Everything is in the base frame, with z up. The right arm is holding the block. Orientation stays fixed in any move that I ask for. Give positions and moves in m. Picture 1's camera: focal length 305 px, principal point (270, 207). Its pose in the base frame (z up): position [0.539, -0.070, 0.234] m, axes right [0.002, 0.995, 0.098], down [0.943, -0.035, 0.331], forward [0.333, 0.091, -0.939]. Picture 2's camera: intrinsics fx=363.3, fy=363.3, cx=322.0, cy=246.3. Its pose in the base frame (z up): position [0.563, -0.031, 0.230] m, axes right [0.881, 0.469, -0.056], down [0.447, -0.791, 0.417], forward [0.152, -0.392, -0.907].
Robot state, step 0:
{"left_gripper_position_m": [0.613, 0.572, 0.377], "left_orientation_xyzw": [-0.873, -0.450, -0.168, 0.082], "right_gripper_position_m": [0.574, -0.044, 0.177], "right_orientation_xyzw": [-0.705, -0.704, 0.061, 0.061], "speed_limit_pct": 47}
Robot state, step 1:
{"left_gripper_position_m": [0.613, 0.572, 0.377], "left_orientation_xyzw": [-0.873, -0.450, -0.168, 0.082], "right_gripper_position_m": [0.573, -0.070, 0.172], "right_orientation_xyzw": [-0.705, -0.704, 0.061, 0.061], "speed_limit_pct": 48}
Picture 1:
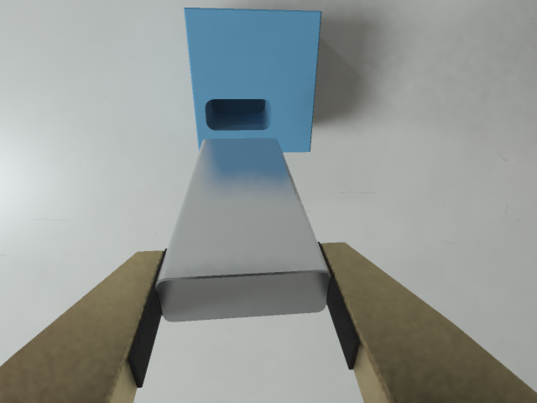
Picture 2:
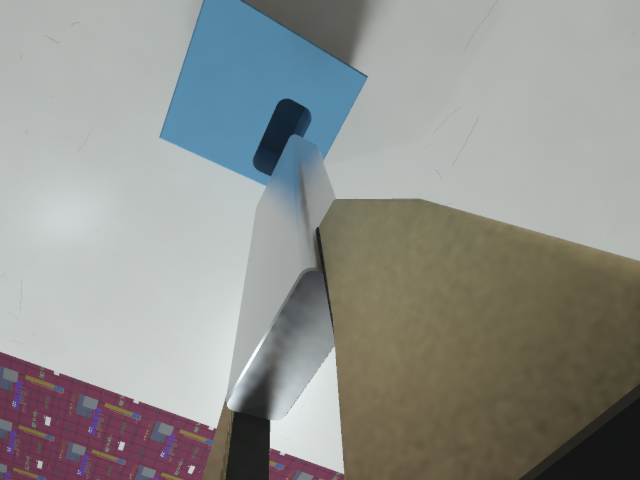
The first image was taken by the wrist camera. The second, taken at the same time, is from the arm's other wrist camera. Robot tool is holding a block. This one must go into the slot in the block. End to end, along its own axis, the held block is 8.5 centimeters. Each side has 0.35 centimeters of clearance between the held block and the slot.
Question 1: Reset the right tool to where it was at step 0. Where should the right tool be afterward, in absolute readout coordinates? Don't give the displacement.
[0.574, -0.044, 0.177]

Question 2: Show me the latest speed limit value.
48%

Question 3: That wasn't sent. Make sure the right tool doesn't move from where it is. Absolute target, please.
[0.573, -0.070, 0.172]
